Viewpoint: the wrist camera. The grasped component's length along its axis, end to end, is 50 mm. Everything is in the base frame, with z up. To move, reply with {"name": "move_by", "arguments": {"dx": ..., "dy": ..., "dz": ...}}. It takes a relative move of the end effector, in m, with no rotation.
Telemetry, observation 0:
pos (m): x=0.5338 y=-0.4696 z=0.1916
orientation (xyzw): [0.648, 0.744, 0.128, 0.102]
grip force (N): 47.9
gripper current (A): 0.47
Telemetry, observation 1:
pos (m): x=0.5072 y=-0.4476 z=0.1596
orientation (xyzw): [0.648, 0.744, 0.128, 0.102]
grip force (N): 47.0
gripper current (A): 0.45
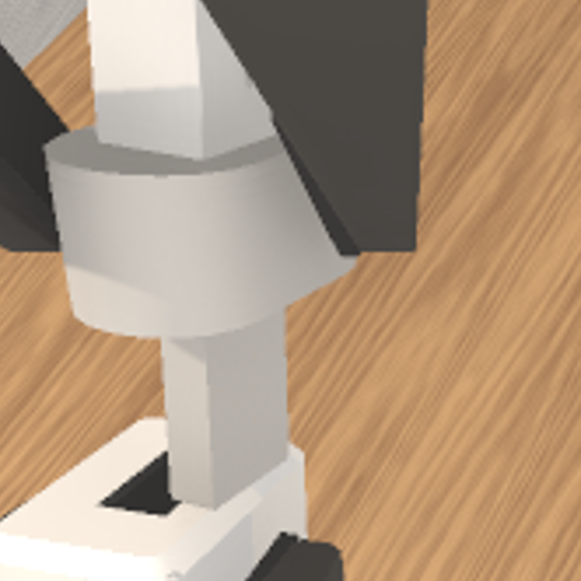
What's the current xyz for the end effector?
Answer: x=0.5072 y=-0.4476 z=0.1596
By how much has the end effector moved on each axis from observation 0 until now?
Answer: x=-0.0266 y=0.0220 z=-0.0320
